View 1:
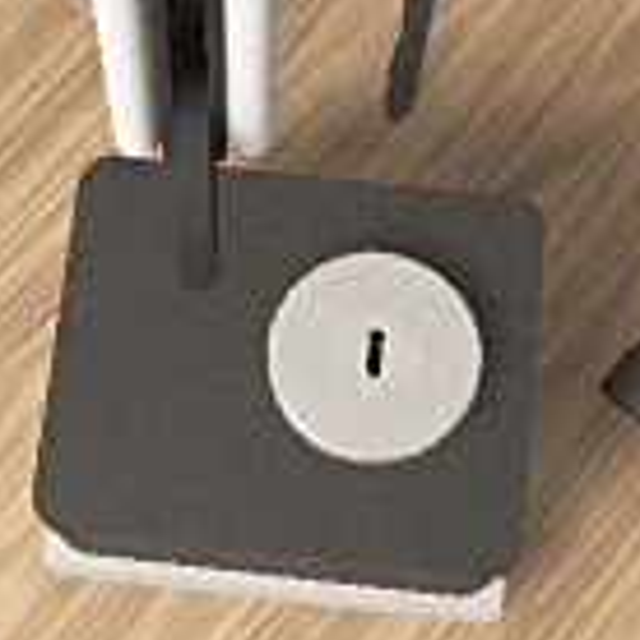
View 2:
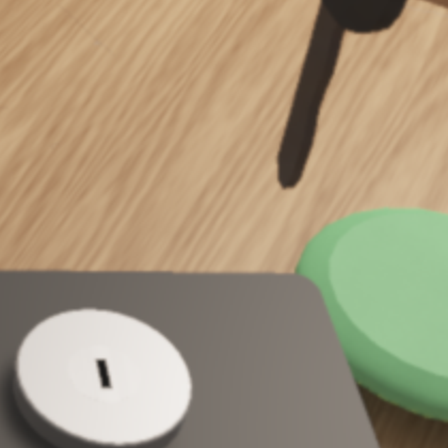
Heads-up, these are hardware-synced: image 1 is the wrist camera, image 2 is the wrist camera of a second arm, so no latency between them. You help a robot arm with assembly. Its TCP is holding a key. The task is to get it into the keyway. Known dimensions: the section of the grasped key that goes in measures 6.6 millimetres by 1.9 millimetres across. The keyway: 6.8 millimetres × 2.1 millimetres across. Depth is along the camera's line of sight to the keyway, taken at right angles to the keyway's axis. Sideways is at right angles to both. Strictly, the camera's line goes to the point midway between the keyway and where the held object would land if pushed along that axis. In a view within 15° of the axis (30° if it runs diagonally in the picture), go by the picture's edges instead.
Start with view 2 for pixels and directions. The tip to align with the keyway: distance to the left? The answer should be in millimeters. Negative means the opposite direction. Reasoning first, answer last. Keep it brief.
Tip at x=285, y=184, keyway at x=103, y=373
Gap along the axis ≈ 44.5 mm
Pushed straight in, it lands at x=227, y=372
Its miss has a component of 118.6 px to the right
Scale that way ≈ 5.96 px/mm
Offset = 118.6 / 5.96 = 19.9 mm
=> 19.9
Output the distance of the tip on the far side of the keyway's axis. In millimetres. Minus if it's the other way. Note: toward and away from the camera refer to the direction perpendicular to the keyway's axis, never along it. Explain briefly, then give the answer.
View 2: tip at x=285, y=184, keyway at x=103, y=373
View 1: tip at x=211, y=258, keyway at x=375, y=353
Let g be the gap along the axis, d the offset away from view 2's camera, and s the offset to the right in view 2
s ≈ 19.9 mm
In view 2 it looks 35.6 mm out along the axis: 0.67 g + 0.74 d - 0.04 s = 35.6
In view 1 it looks 5.6 mm out along the axis: 0.22 g - 0.95 d + 0.22 s = 5.6
Solving: g = 44.4 mm, d = 9.0 mm
=> 9.0
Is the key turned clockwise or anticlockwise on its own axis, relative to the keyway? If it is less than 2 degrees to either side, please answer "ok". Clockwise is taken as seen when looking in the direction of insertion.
Anticlockwise
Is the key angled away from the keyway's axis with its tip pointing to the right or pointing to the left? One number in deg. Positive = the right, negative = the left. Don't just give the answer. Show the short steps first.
Tip at x=285, y=184
30 mm back along its center line: x=330, y=29
If it were straight, that would be at x=333, y=32
The difference has a component of 3.4 px to the left
At about 7.24 px/mm, that's 3.4 / 7.24 = 0.5 mm
Its top leans asin(0.5 / 30) = 1° that way, so its tip points to the right
=> 1
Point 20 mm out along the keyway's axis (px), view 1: x=384, y=321
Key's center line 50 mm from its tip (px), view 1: x=196, y=123
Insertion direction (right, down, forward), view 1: [0.01, 0.28, 0.96]
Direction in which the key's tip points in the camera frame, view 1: [0.01, 0.25, 0.97]
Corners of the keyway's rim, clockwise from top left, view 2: x=94, y=358, x=106, y=358, x=113, y=389, x=100, y=389
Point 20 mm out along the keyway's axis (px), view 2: x=122, y=294
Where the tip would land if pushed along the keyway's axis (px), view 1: x=222, y=340
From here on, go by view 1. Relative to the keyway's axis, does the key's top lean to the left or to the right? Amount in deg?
0 degrees
